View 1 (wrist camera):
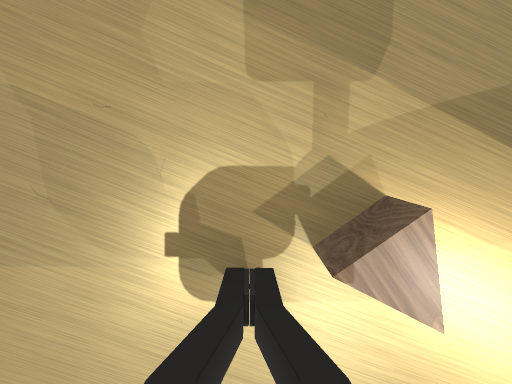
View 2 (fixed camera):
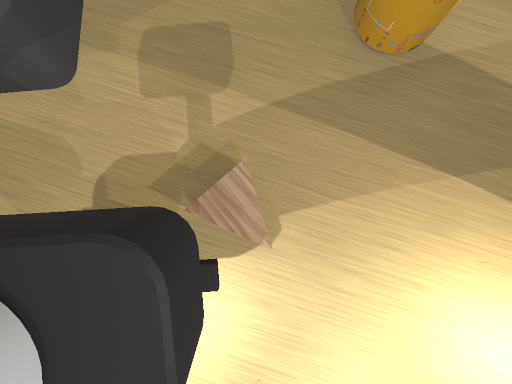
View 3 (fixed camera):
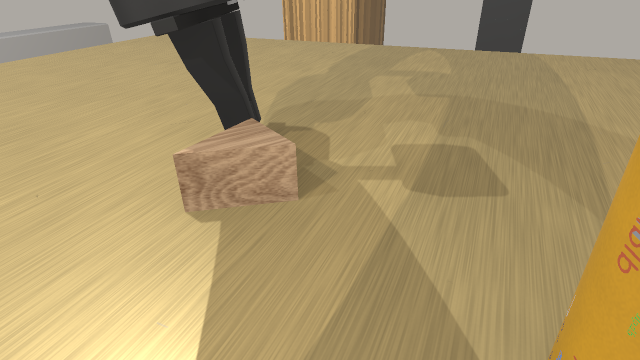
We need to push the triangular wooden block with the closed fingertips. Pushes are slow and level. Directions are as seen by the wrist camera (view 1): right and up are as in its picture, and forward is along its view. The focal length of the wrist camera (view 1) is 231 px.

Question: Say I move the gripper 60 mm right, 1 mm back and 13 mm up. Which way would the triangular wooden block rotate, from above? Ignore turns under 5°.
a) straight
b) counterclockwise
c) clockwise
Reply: c

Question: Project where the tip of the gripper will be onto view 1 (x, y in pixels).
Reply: (381, 255)

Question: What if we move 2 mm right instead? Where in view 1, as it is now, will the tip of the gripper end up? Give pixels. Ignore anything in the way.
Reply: (254, 283)

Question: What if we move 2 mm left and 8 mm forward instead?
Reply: (245, 277)

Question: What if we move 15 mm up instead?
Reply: (249, 251)
